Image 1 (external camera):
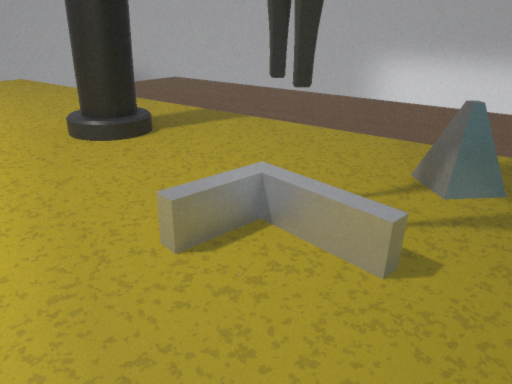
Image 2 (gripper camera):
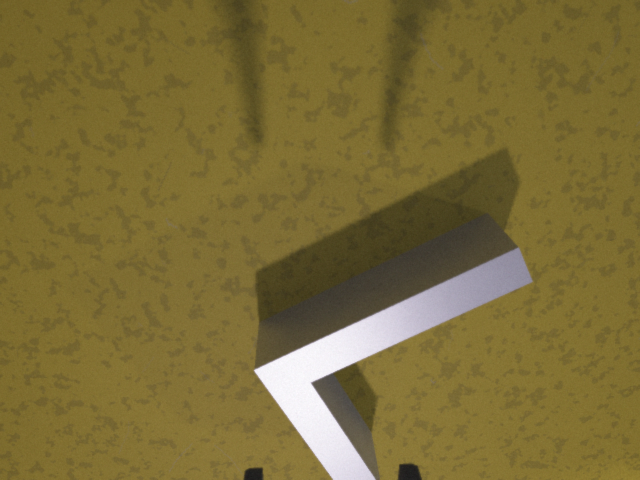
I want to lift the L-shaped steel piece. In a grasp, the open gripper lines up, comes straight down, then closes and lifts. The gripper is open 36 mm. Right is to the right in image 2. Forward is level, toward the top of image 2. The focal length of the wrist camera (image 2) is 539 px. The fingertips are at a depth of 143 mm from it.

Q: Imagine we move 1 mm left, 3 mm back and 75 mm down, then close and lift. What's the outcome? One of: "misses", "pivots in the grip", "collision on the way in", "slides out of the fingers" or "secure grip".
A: collision on the way in
